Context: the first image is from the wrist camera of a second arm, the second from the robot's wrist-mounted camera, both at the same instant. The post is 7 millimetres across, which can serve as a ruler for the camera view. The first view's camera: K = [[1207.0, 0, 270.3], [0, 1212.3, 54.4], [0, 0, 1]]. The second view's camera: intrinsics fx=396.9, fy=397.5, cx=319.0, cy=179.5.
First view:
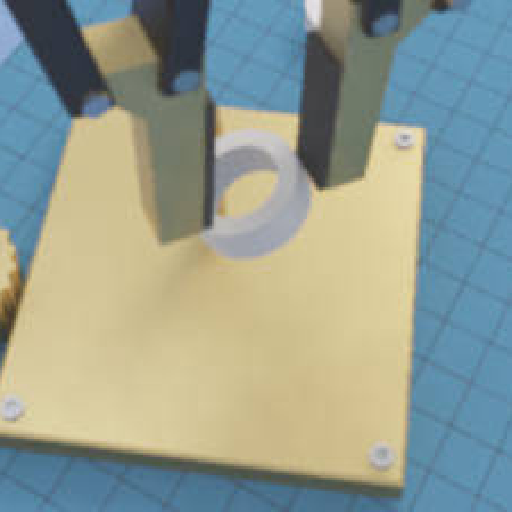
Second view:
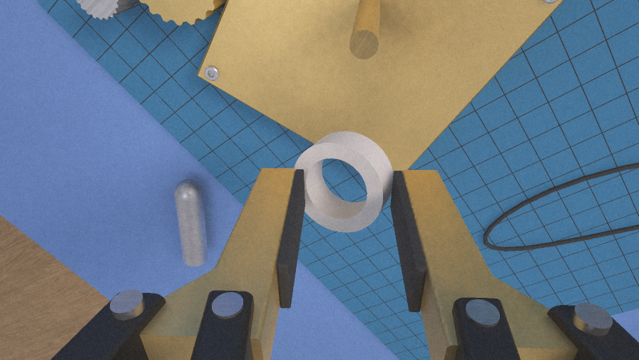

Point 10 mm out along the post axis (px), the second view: (362, 58)
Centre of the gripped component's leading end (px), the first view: (255, 206)
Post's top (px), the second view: (363, 44)
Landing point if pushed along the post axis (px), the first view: (255, 231)
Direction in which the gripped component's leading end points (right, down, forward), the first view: [0.33, 0.61, 0.72]

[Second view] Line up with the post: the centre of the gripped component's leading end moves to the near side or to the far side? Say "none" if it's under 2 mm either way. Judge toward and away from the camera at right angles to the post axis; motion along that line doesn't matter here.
Near side

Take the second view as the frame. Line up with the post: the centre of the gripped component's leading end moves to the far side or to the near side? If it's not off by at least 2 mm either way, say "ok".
Near side
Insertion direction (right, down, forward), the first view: [-0.01, 0.63, 0.78]
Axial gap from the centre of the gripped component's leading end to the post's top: 10 mm
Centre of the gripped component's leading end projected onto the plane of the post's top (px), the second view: (352, 155)
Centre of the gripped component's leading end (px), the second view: (349, 174)
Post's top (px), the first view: (206, 115)

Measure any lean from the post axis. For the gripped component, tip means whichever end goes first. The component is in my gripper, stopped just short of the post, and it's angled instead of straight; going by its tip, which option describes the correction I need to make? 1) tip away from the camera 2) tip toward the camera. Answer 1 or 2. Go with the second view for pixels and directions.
2

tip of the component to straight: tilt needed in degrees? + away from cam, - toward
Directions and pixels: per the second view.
-7.8°
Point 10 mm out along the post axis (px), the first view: (204, 87)
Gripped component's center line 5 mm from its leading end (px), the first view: (246, 193)
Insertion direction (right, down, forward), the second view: [0.13, -0.57, 0.81]

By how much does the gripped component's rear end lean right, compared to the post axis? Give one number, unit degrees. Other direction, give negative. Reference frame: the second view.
-18.3

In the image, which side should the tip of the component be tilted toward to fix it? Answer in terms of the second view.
Left
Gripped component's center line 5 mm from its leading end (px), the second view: (342, 182)
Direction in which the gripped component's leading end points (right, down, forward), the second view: [0.43, -0.39, 0.82]

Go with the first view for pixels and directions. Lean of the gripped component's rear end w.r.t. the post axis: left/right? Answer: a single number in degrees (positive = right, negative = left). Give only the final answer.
-19.7

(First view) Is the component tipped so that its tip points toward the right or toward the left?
Its tip points toward the right.
